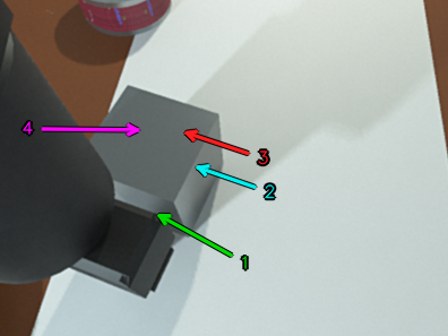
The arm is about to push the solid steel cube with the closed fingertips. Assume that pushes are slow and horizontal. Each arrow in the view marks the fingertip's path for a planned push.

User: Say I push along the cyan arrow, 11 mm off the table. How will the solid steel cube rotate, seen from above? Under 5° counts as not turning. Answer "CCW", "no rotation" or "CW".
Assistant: CCW
